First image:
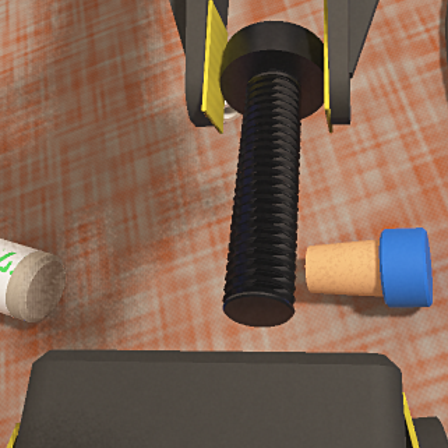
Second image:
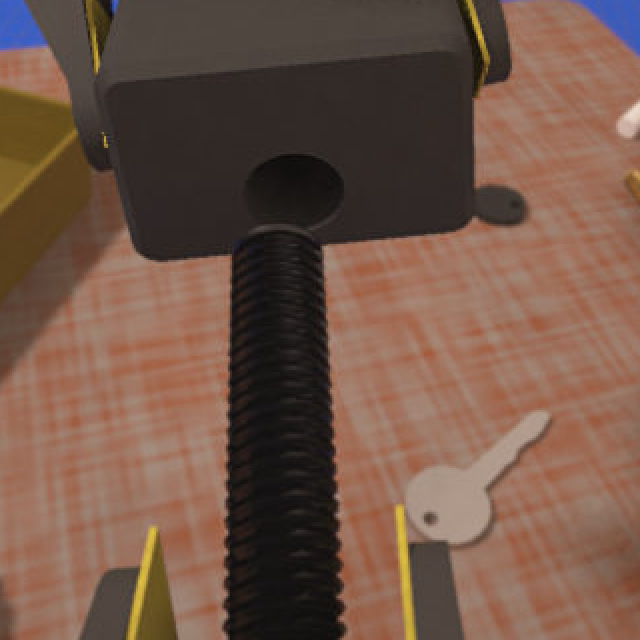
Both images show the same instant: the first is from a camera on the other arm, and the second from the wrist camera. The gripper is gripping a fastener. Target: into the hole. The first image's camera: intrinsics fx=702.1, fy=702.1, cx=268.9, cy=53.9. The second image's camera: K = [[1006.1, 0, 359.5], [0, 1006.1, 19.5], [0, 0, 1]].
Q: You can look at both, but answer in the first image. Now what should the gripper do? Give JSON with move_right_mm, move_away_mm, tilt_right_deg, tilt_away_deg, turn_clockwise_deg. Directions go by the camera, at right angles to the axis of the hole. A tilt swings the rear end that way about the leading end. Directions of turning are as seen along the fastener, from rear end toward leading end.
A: {"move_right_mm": -2.0, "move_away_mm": -0.2, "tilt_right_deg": -2, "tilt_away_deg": -12, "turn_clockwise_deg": 0}
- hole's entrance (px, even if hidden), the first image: [239, 377]
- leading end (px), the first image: [258, 312]
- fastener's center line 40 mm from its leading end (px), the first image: [273, 90]
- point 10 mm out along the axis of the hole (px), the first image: [243, 297]
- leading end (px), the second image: [277, 249]
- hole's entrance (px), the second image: [294, 194]
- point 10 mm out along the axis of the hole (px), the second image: [295, 256]
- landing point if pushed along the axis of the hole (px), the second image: [277, 199]
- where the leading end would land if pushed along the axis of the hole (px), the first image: [255, 378]

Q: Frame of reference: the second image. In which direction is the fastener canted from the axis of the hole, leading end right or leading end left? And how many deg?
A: left, 1 degree
